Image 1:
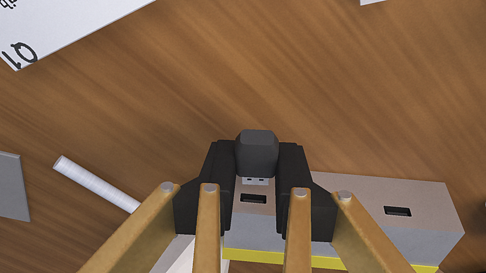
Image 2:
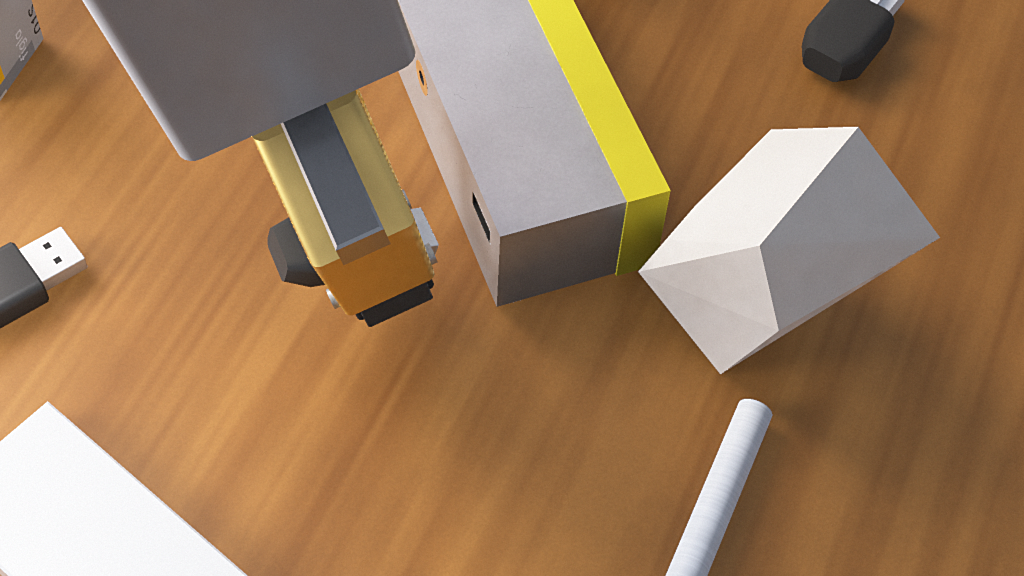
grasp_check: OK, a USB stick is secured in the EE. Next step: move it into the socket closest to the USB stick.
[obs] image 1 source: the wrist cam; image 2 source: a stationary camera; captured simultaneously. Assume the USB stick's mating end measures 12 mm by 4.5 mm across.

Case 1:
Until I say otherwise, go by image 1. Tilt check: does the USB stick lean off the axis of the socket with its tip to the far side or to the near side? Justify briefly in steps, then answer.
If it were straight, the USB stick would be seen about 41° from end-on
It's seen about 25° from end-on
Its tail end leans 41 - 25 = 16° to the near side, so its tip points to the far side
Answer: Far side

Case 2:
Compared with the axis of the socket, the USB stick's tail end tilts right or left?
Left

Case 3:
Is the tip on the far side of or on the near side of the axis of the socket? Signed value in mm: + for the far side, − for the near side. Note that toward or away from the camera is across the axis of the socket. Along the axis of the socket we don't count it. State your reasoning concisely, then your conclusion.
Image 1: tip at [255, 180], socket at [253, 198]
Image 2: tip at [428, 231], socket at [481, 217]
Let g be the gap along the axis, d the offset away from image 1's camera, and s the offset to the right in image 1
s ≈ -0.1 mm
In image 1 it looks 8.2 mm out along the axis: 0.61 g + 0.79 d = 8.2
In image 2 it looks 13.2 mm out along the axis: 0.98 g + 0.18 d + 0.11 s = 13.2
Solving: g = 13.5 mm, d = 0.0 mm
Answer: 0.0
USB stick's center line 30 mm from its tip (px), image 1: [256, 147]
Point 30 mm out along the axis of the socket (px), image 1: [258, 155]
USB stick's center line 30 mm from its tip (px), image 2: [310, 249]
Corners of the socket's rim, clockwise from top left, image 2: [472, 190], [490, 231], [489, 243], [472, 203]
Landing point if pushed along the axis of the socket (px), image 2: [481, 217]
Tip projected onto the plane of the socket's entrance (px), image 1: [253, 198]

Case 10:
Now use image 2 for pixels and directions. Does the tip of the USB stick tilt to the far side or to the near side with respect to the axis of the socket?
Far side

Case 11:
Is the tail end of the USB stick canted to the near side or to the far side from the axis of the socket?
Near side
